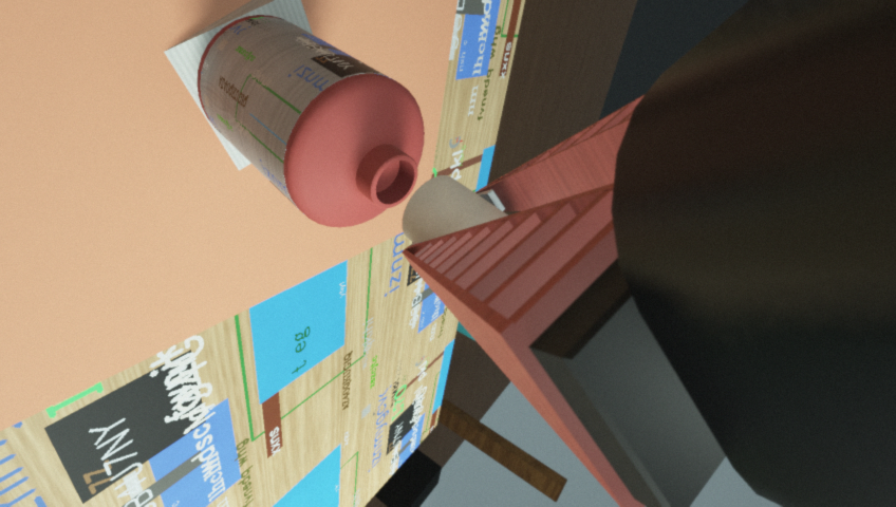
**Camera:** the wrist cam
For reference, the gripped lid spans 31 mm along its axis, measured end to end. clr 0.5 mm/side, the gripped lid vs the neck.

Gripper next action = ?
It's lined up and straight, so guide it straight on.
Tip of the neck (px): (395, 182)
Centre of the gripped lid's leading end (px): (430, 208)
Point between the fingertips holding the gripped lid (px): (447, 228)
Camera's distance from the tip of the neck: 17.7 cm
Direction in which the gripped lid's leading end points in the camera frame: [-0.67, -0.54, 0.51]
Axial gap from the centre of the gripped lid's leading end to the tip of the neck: 20 mm
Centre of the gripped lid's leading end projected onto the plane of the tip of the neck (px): (396, 183)
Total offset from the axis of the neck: 0 mm
